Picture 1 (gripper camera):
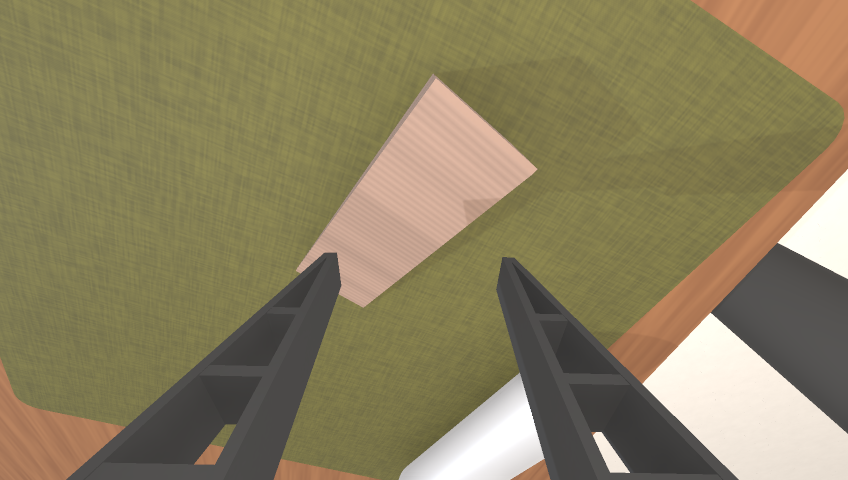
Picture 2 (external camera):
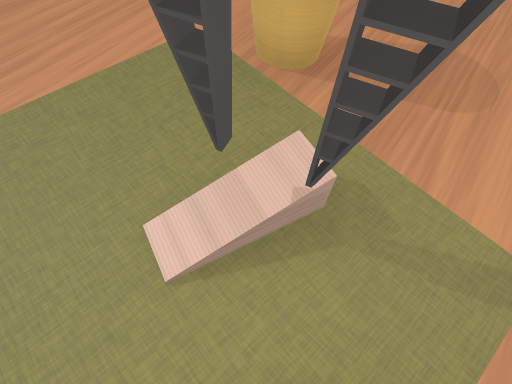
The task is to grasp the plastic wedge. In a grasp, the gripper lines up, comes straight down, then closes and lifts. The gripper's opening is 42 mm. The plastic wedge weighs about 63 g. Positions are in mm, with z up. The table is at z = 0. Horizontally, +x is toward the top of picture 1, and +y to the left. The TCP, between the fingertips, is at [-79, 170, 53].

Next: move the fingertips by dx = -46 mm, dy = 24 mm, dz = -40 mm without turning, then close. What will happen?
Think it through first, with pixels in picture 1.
Open fingertips: [322, 300] and [416, 302]
Their height above the table: 14 mm
Way in: clear.
Between the pads: nothing. They close 4 mm short of it.
Answer: The fingers miss it, and close on air.

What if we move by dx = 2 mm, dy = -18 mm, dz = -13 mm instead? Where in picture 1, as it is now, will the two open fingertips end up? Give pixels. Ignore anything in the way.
[409, 239] and [550, 243]

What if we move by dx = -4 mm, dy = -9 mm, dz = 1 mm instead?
[372, 284] and [529, 288]

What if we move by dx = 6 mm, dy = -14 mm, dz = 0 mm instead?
[391, 251] and [556, 255]

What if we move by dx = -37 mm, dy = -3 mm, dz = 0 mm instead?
[363, 363] and [493, 366]
